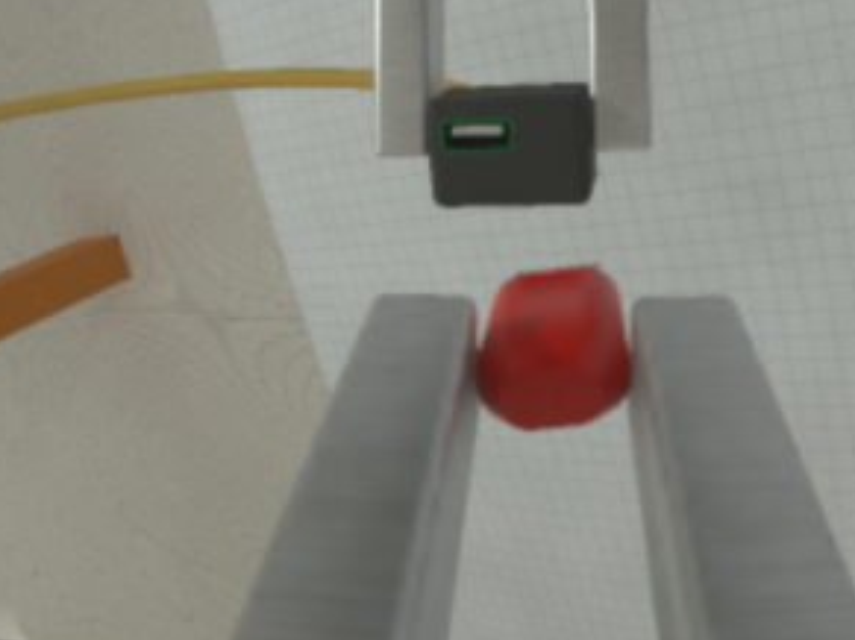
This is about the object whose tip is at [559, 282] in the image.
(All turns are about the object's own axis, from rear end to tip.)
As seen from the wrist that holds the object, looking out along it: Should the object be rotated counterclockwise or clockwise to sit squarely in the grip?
clockwise
